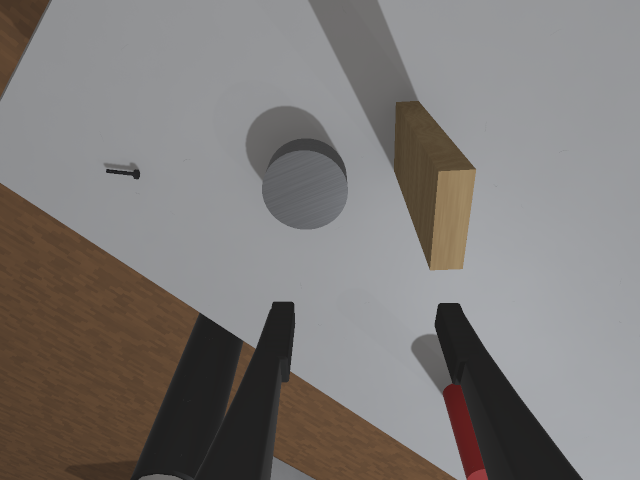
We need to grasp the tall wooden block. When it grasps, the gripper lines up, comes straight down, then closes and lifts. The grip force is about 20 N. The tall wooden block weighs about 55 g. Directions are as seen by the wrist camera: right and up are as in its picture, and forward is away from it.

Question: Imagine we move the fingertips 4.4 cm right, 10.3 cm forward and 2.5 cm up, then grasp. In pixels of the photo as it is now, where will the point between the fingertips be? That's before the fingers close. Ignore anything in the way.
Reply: [427, 231]

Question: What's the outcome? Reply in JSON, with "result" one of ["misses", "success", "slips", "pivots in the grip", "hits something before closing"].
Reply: {"result": "success"}

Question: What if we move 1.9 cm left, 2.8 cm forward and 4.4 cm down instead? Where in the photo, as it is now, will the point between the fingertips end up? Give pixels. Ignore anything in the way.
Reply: [300, 426]

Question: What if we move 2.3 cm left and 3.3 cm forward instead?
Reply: [290, 297]

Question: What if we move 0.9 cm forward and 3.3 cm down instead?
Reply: [361, 418]

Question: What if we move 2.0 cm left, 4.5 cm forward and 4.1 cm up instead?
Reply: [300, 188]

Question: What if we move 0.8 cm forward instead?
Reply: [361, 308]

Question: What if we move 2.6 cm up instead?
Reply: [365, 221]

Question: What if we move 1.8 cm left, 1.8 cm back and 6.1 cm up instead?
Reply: [296, 67]
